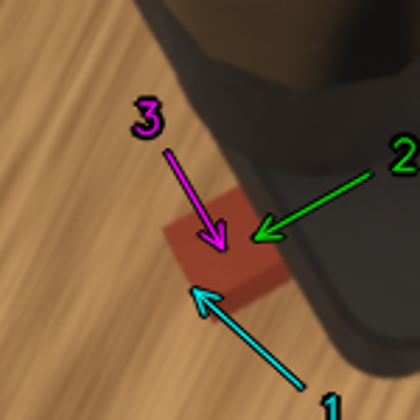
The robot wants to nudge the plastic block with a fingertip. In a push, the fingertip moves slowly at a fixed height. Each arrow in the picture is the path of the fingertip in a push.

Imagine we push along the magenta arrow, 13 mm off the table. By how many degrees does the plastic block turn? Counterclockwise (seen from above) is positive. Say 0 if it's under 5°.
0
